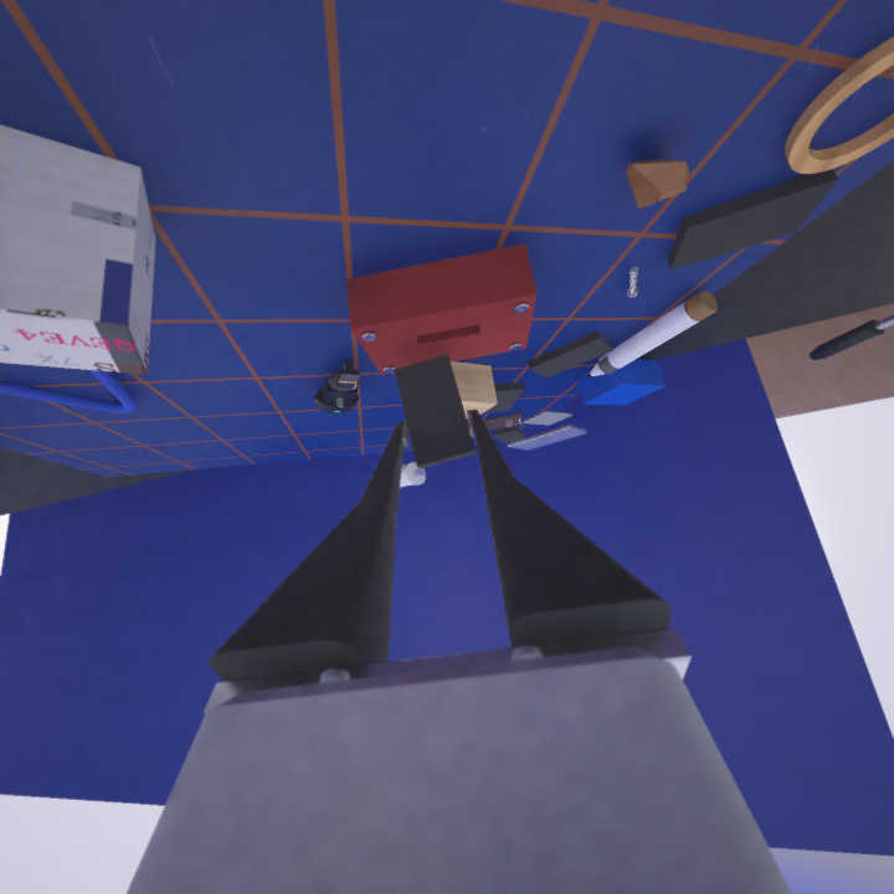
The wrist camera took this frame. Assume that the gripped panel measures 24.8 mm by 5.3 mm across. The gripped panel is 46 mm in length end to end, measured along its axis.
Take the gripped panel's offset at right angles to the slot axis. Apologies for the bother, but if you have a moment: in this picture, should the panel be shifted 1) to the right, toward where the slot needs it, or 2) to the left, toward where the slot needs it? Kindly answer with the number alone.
1
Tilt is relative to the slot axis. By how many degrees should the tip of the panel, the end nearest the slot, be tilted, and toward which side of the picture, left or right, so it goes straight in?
6.4° to the right
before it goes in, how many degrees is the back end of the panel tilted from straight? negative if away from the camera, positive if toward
+2.7°
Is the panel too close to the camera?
No.
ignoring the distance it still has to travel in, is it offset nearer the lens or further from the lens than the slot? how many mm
further from the lens, 12.6 mm
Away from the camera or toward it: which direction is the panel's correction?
Toward the camera.
